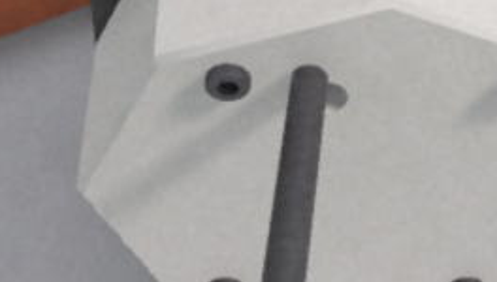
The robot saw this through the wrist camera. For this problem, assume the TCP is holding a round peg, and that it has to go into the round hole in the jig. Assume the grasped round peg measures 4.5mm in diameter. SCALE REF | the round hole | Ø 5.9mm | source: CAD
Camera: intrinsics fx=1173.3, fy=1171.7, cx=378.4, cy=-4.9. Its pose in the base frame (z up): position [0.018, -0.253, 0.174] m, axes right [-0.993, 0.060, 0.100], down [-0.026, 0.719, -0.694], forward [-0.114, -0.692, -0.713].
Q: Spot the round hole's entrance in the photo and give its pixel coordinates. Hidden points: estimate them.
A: (324, 97)
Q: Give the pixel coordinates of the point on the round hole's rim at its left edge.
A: (299, 98)
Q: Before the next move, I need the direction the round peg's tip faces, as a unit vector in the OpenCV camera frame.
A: [0.04, -0.63, 0.77]
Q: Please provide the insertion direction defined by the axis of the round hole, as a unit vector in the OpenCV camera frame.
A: [-0.06, -0.72, 0.69]
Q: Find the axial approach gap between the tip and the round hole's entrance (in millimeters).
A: 1
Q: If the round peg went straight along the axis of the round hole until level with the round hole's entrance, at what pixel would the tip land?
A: (309, 74)
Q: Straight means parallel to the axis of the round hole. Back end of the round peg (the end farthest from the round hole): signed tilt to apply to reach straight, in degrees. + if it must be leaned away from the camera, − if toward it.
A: 6.8°
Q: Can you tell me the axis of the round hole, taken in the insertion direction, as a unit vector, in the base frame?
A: [0.00, -1.00, 0.00]
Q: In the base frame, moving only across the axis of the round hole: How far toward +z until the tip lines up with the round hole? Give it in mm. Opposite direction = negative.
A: -4
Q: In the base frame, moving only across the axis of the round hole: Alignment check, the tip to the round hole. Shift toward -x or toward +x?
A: -x
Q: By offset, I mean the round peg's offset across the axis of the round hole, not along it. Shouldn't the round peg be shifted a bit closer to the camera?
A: No
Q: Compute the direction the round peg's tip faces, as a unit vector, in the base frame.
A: [-0.11, -0.99, -0.11]
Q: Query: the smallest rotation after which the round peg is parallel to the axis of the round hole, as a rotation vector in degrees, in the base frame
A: [-6, 0, 7]
